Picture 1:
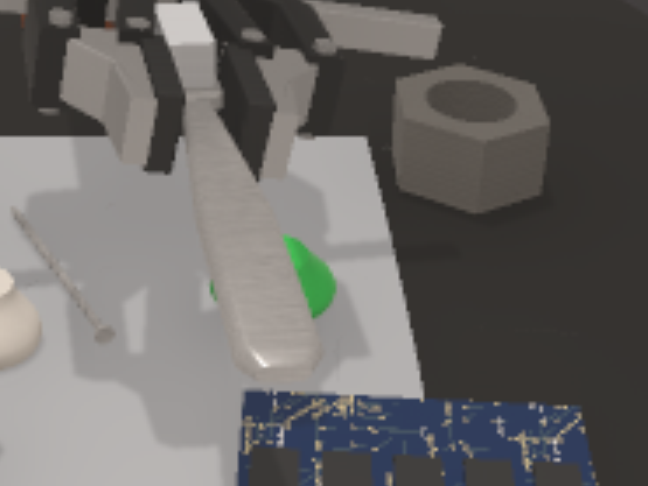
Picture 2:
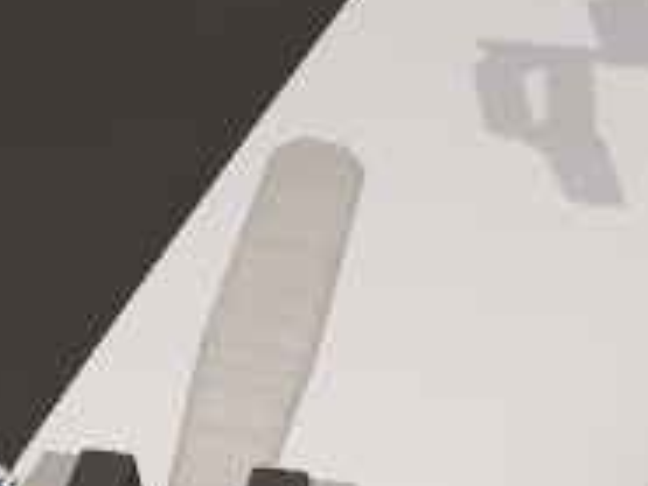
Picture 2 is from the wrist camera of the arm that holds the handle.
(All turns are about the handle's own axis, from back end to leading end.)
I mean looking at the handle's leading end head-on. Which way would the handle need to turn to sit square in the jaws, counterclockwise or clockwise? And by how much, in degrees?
clockwise, 10°
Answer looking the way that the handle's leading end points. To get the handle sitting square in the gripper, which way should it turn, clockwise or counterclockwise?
counterclockwise
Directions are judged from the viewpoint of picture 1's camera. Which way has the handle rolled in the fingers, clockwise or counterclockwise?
counterclockwise
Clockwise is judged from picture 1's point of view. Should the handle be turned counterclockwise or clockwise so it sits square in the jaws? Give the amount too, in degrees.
clockwise, 10°
